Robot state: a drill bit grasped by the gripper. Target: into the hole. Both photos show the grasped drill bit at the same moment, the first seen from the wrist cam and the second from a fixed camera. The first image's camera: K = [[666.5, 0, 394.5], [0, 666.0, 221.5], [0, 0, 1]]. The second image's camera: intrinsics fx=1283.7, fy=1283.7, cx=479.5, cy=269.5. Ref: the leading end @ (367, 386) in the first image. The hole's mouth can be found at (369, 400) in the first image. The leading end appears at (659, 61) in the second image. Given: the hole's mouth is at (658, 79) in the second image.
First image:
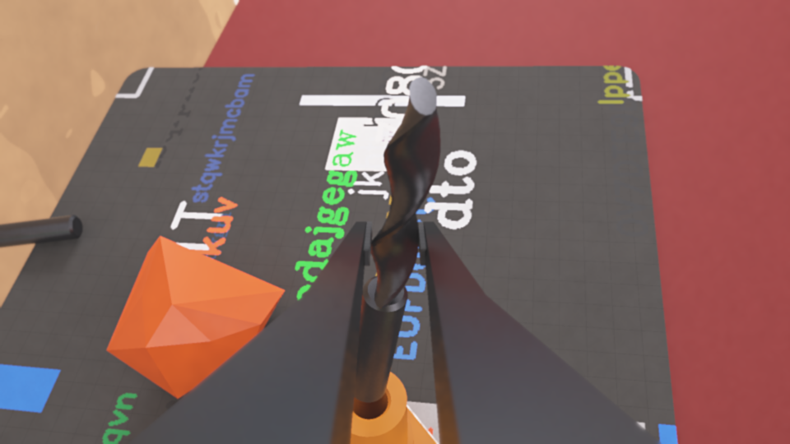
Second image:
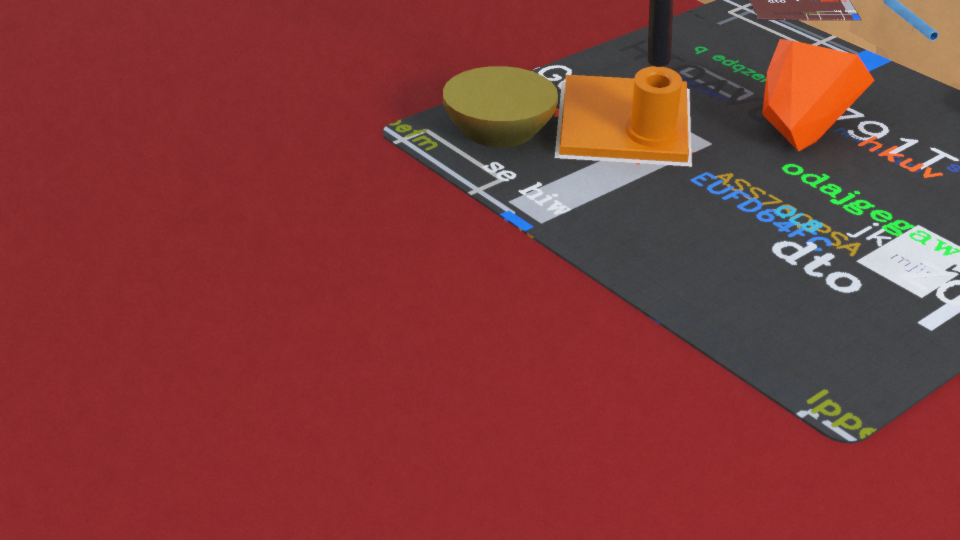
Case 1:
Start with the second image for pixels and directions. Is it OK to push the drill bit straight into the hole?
Not yet. Tilt the drill bit's tail end 3.1 deg right and 8.2 deg away from the camera, pivoting on its leading end. Shift the drill bit 1 mm right. Then push it straight in.
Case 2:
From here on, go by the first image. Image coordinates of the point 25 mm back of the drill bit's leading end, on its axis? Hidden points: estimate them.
(375, 344)
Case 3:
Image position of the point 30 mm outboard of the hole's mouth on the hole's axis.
(363, 354)
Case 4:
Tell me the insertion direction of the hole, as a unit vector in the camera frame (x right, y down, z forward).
[0.03, 0.65, 0.76]
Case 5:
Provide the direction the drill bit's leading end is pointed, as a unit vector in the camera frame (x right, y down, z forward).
[-0.12, 0.67, 0.73]
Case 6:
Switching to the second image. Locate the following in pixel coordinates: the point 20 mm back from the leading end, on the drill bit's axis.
(660, 31)
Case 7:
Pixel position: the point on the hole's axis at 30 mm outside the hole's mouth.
(664, 30)
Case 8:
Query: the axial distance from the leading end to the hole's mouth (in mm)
11
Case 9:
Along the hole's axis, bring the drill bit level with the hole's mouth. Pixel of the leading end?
(657, 79)
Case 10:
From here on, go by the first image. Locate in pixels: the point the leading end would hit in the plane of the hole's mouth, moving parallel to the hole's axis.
(369, 402)
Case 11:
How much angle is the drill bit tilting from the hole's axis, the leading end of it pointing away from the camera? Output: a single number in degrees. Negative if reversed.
-0.6
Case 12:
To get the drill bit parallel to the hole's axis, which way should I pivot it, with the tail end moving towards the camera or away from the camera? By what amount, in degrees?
0.6 deg towards
